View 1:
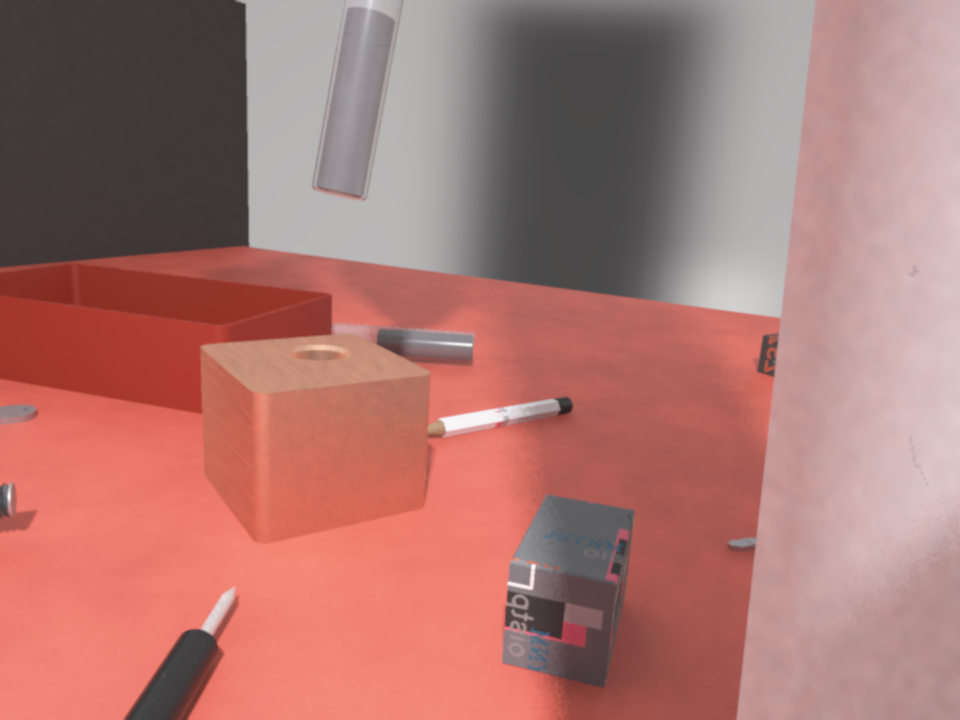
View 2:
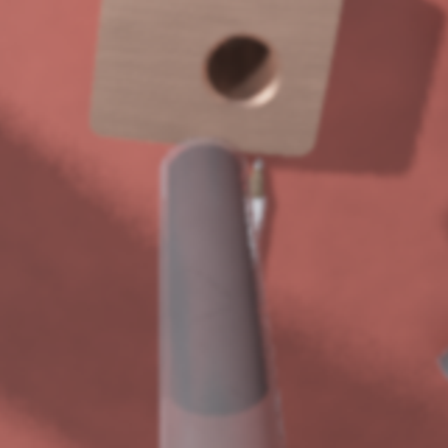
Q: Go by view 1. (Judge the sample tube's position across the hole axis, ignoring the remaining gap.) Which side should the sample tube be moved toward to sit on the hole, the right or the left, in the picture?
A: left

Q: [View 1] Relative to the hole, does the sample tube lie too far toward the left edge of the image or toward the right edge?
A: It lies too far toward the right edge.

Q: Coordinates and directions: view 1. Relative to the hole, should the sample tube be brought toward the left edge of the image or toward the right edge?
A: It should be brought toward the left edge.

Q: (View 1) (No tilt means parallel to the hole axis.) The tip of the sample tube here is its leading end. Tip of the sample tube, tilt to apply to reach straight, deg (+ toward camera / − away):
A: -6°

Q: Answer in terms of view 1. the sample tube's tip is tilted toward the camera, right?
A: yes

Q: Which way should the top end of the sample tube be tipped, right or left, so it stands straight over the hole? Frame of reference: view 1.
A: It should be tipped left.

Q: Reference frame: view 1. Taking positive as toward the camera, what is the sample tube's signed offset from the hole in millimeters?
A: +12.8 mm

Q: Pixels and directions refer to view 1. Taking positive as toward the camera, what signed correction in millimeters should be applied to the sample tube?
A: -12.8 mm

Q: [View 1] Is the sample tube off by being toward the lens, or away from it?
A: Toward the lens, 12.8 mm.
